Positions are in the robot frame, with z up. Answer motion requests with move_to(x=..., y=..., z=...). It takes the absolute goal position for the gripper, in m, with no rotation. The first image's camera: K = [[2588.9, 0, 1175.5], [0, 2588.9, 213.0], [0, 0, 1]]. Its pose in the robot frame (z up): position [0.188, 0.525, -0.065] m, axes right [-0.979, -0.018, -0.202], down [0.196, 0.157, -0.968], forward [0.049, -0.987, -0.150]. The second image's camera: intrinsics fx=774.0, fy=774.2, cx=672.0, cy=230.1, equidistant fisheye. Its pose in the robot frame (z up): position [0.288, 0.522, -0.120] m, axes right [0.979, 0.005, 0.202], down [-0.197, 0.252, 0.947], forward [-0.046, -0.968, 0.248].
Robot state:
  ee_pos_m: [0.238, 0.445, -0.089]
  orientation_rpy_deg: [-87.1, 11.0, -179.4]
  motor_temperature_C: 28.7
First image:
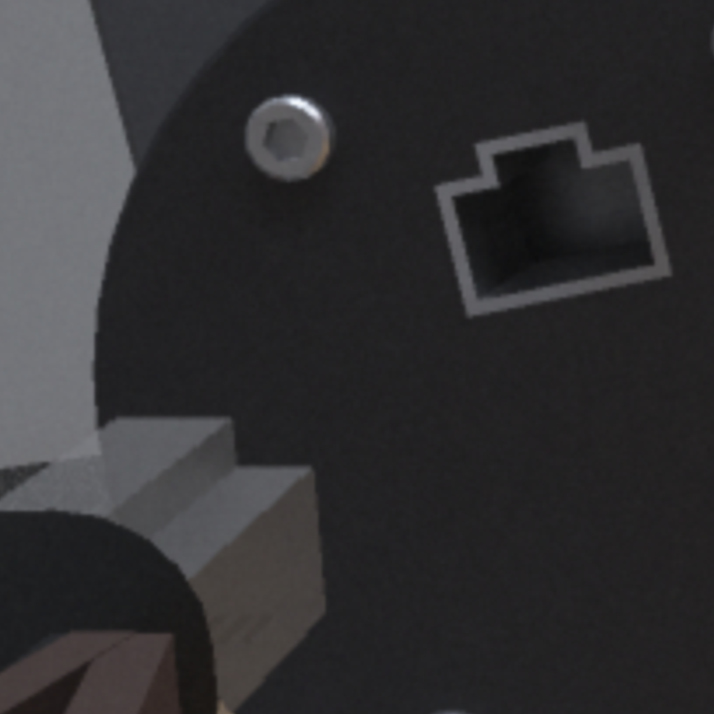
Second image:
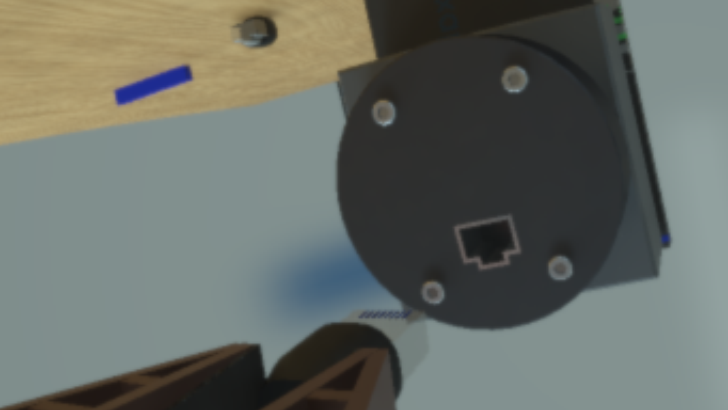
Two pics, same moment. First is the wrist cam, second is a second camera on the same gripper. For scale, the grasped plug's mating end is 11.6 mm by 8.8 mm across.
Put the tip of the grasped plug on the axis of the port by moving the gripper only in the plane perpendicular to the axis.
move_to(x=0.236, y=0.445, z=-0.086)
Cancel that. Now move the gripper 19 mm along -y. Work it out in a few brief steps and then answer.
Now at [0.238, 0.445, -0.089]
Move by [0.000, -0.019, 0.000]
x: 0.238 + 0.000 = 0.238
y: 0.445 - 0.019 = 0.426
z: -0.089 + 0.000 = -0.089
So: move_to(x=0.238, y=0.426, z=-0.089)
